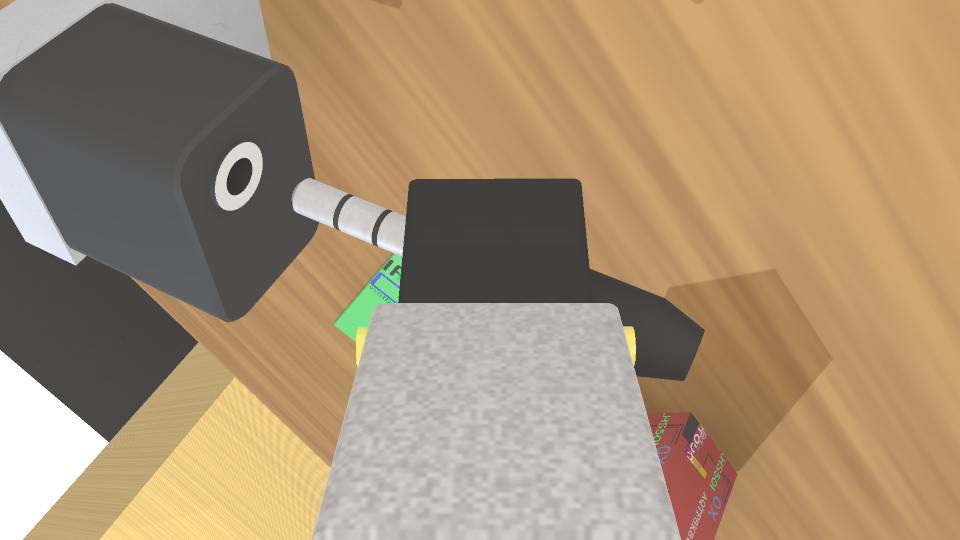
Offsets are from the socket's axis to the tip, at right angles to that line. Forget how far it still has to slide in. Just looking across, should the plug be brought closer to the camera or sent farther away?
closer
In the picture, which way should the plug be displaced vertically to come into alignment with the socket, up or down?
Down
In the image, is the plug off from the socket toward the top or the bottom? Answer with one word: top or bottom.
top
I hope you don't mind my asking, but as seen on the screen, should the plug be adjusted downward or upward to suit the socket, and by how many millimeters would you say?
Downward, 1.2 mm
